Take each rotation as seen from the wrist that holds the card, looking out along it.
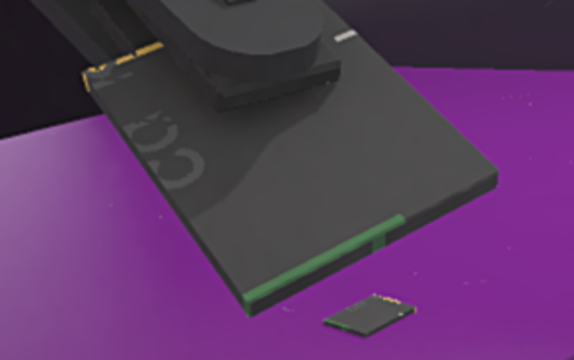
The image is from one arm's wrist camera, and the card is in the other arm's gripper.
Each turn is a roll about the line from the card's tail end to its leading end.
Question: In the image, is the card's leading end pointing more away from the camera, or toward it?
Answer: toward
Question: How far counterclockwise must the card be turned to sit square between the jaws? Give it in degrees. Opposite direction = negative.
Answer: +11
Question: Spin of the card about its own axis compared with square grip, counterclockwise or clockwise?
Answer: clockwise
